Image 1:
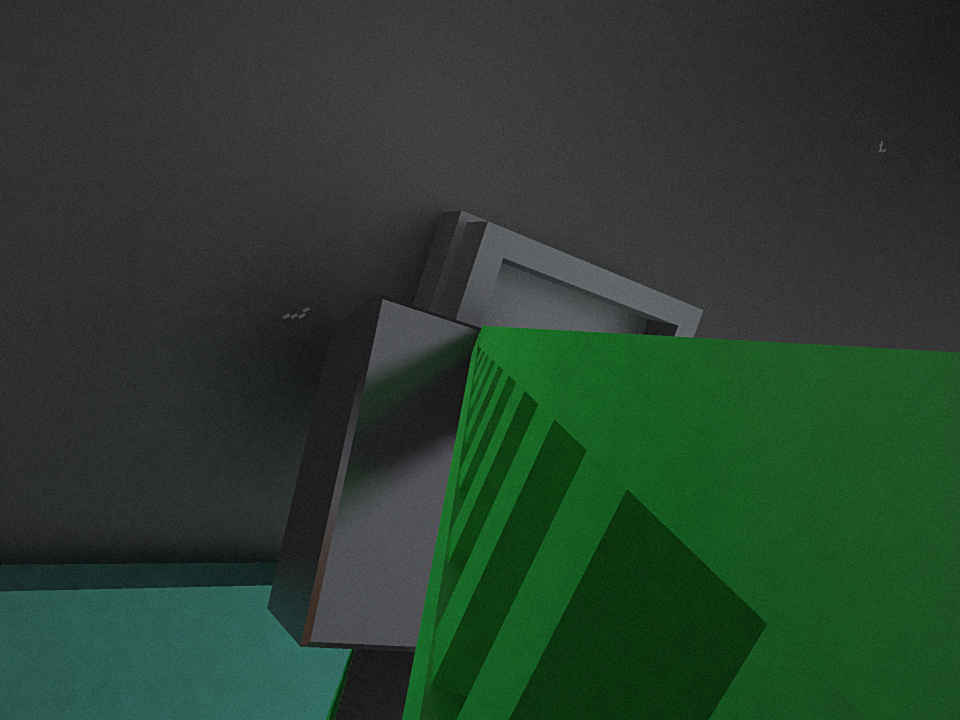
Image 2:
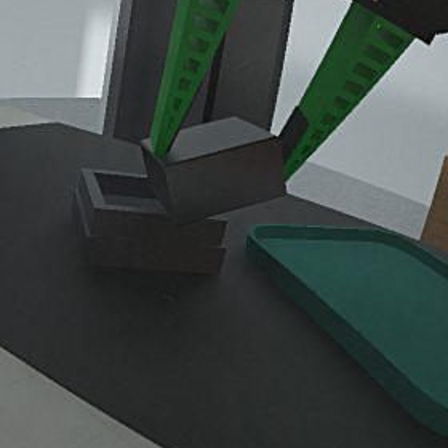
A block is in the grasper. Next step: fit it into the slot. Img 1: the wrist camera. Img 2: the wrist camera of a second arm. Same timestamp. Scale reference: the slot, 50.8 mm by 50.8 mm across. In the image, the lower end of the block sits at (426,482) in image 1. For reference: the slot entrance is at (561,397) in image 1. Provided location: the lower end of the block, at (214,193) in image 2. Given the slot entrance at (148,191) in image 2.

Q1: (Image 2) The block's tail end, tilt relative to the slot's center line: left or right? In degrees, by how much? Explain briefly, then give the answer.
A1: Leading end at (214,193)
20 mm back along its center line: (206,151)
If it were straight, that would be at (223,150)
The difference has a component of 16.5 px left
At about 2.26 px/mm, that's 16.5 / 2.26 = 7.3 mm
Its tail end leans asin(7.3 / 20) = 21° that way, so its leading end points right
Answer: 21° left
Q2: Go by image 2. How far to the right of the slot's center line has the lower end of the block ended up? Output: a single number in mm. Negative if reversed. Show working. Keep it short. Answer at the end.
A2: Leading end at (214,193), slot at (148,191)
Gap along the axis ≈ 12.4 mm
Pushed straight in, it lands at (208,218)
Its miss has a component of 64.0 px right
Scale that way ≈ 2.08 px/mm
Offset = 64.0 / 2.08 = 30.8 mm
Answer: 30.8
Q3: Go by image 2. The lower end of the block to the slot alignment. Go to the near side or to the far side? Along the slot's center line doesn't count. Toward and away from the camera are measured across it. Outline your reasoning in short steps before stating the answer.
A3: Image 2: leading end at (214,193), slot at (148,191)
Image 1: leading end at (426,482), slot at (561,397)
Let g be the gap along the axis, d the offset away from image 2's camera, and s the offset to the right in image 2
s ≈ 30.7 mm
In image 2 it looks 4.9 mm out along the axis: 0.96 g + 0.29 d - 0.02 s = 4.9
In image 1 it looks -15.6 mm out along the axis: 0.55 g + 0.82 d - 0.13 s = -15.6
Solving: g = 12.6 mm, d = -22.6 mm
Answer: Far side
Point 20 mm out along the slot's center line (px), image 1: (610,423)
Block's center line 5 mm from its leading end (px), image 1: (437,482)
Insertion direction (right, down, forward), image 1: [-0.37, -0.20, 0.91]
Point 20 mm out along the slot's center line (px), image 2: (155,153)
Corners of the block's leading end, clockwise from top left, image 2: (152,191), (243,166), (284,195), (178,226)
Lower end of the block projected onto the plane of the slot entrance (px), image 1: (409,459)
